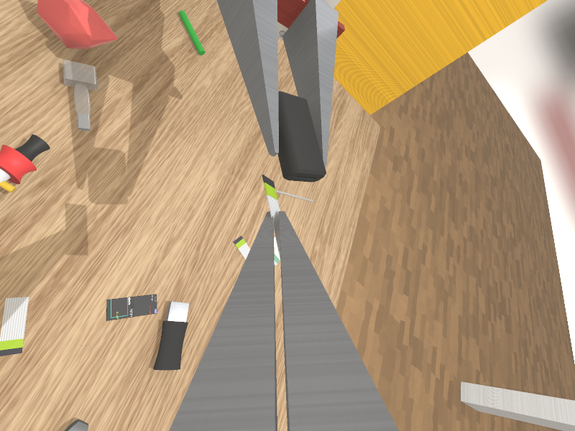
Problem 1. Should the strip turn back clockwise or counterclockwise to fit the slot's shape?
counterclockwise
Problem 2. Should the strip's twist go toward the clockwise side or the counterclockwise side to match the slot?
counterclockwise
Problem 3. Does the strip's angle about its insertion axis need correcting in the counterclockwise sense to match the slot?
Yes.
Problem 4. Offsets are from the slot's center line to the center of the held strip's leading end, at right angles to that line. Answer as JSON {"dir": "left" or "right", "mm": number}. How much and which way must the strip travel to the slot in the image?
{"dir": "right", "mm": 18.9}
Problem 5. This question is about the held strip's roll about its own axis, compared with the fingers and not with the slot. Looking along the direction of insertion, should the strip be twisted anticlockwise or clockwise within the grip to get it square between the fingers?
clockwise
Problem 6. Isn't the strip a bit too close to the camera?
Yes
